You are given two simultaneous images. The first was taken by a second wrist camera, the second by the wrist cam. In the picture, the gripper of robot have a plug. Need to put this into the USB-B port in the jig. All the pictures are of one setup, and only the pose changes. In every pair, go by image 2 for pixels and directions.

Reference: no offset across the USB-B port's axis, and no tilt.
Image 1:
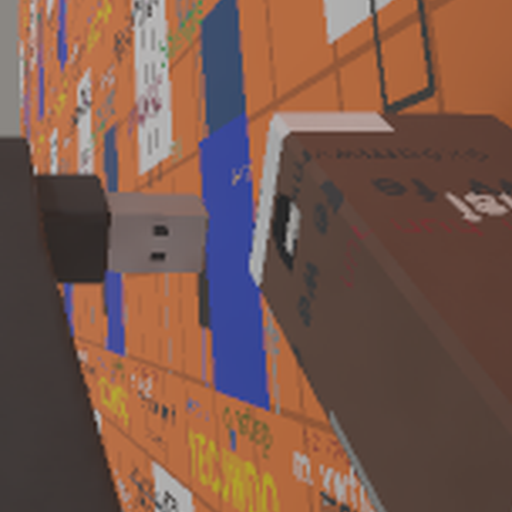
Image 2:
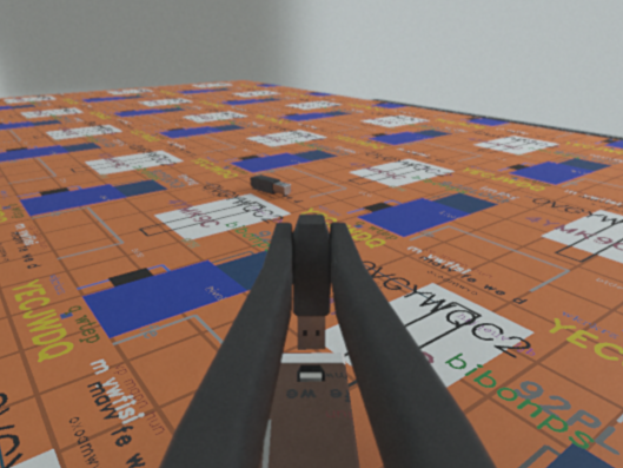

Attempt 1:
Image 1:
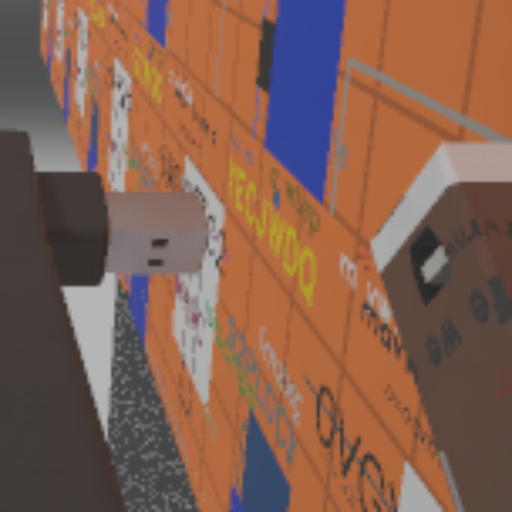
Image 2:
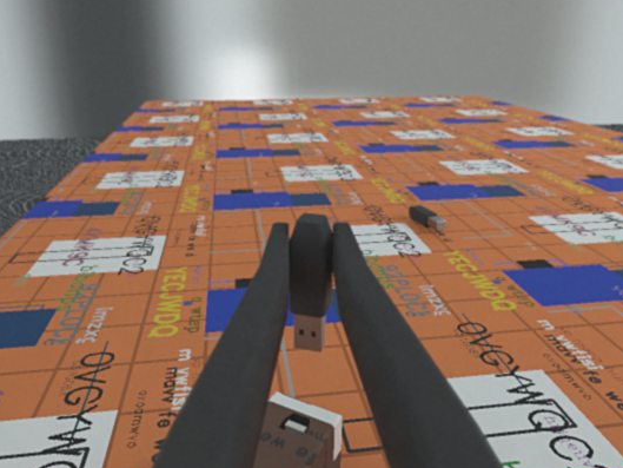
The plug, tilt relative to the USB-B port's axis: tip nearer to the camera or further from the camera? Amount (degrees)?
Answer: nearer, 1°
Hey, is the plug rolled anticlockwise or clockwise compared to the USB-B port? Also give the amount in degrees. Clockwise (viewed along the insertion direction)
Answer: anticlockwise, 11°
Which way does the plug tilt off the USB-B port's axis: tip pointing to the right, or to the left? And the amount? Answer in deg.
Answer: 0°

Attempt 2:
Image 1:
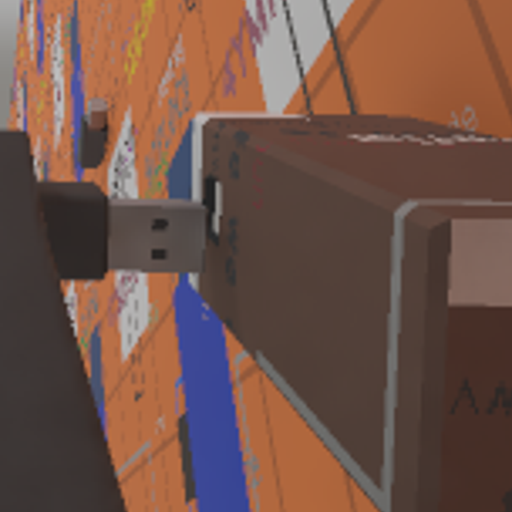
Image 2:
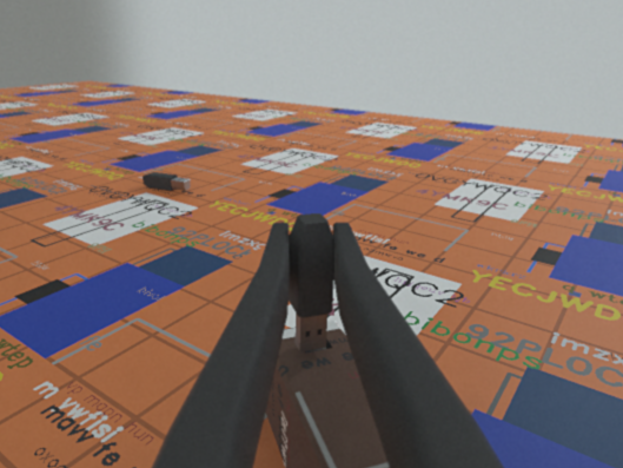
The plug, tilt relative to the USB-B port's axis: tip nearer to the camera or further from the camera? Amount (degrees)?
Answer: 0°
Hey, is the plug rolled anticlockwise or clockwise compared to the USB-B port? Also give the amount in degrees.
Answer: 0°
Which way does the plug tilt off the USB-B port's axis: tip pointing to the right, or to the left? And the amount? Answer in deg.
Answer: left, 1°

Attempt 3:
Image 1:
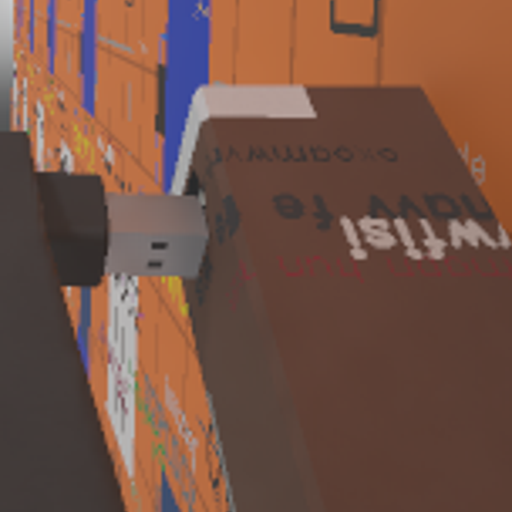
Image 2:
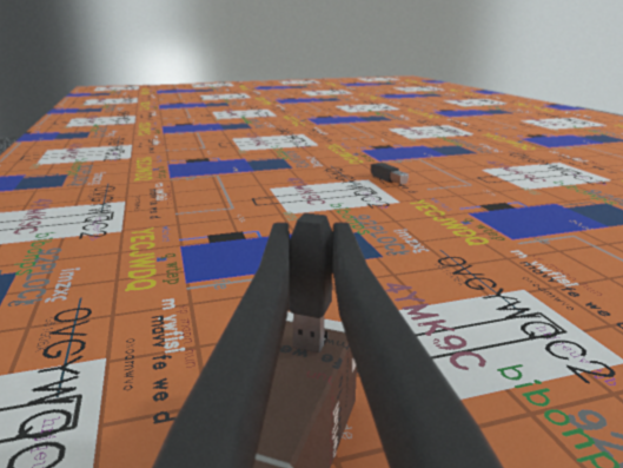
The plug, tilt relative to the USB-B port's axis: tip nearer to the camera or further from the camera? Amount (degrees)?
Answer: nearer, 1°
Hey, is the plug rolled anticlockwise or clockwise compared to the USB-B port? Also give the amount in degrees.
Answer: anticlockwise, 2°
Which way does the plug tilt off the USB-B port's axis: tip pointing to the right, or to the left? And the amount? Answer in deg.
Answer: left, 1°
